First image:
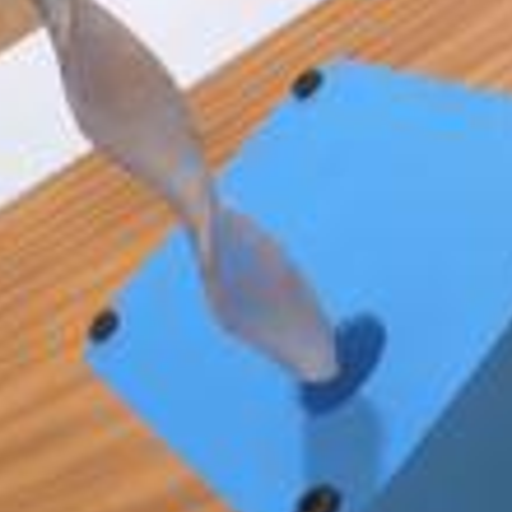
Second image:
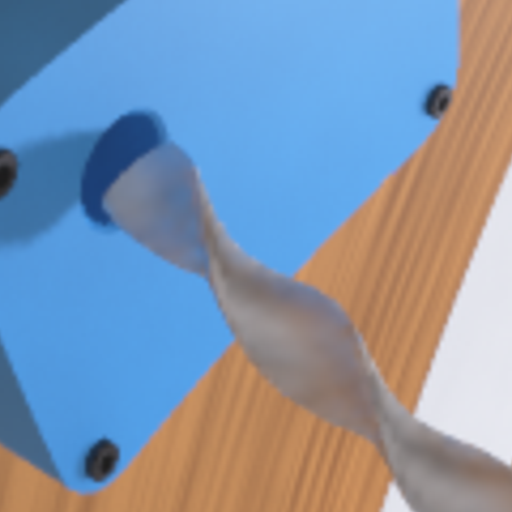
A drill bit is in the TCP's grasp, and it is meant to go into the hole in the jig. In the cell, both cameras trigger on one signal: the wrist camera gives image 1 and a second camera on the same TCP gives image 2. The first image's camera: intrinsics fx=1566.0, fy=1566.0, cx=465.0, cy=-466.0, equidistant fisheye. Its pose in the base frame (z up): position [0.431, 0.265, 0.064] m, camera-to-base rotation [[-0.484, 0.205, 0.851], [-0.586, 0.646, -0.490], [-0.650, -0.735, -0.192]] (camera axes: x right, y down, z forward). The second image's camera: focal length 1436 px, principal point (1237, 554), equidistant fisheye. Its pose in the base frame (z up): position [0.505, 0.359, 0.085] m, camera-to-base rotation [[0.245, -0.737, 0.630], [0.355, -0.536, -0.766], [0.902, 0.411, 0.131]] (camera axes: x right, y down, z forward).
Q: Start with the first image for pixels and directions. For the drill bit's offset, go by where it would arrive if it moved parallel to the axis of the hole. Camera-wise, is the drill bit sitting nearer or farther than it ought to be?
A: nearer

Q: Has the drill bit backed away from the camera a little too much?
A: No

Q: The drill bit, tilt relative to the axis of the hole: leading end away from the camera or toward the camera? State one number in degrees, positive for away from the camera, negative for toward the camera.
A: 10

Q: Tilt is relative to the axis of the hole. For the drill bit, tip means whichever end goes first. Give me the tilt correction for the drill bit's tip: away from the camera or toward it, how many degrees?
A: Toward the camera, 10°
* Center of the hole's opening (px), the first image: (337, 364)
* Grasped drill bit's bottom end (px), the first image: (306, 360)
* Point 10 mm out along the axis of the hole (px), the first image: (267, 309)
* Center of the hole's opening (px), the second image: (125, 171)
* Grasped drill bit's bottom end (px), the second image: (138, 174)
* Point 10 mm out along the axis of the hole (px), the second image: (189, 203)
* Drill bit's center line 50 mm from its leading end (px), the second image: (466, 498)
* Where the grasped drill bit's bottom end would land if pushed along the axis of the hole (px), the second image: (116, 163)
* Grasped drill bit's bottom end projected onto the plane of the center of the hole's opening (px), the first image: (330, 379)
